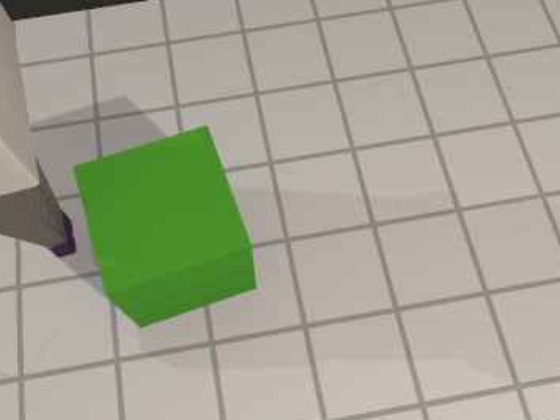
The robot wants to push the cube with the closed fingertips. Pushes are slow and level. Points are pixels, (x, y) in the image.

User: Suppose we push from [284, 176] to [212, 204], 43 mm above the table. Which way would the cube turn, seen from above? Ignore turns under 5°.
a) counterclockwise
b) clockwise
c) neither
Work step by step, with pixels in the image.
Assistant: In the image, it goes mostly left.
The center of mass is at [172, 232]. Projected to the push's height, it's at [167, 221].
The push's line passes through the center of mass.
Pushing left, through the center of mass, slides it with almost no turn.
Answer: c
